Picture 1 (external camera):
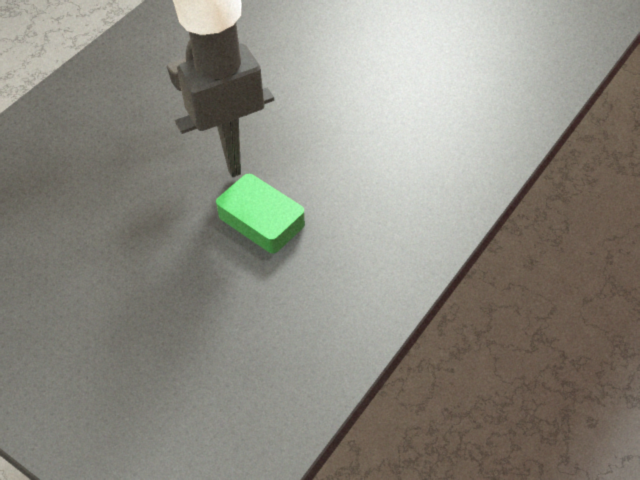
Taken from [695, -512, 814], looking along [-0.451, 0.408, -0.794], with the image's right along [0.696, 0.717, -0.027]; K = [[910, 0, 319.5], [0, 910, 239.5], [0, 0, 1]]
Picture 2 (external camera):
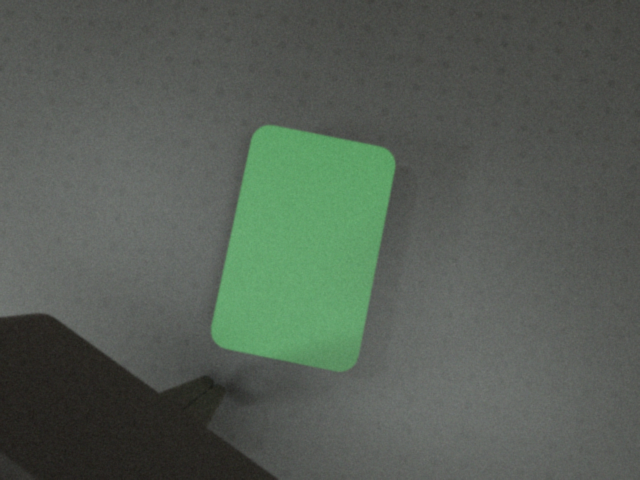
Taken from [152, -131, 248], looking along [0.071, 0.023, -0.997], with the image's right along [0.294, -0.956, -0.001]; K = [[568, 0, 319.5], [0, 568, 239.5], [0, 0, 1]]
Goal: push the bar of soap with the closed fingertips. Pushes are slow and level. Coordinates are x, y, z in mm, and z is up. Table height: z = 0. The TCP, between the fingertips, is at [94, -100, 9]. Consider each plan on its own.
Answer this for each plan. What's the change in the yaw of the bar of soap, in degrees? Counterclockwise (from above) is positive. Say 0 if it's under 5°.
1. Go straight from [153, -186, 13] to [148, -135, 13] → -20
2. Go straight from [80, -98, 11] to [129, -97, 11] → -8
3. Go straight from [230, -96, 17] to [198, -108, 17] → 0
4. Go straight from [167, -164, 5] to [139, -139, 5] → -23
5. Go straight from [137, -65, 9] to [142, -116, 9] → 23
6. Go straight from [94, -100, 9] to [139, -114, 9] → 0
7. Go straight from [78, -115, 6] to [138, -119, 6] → 0
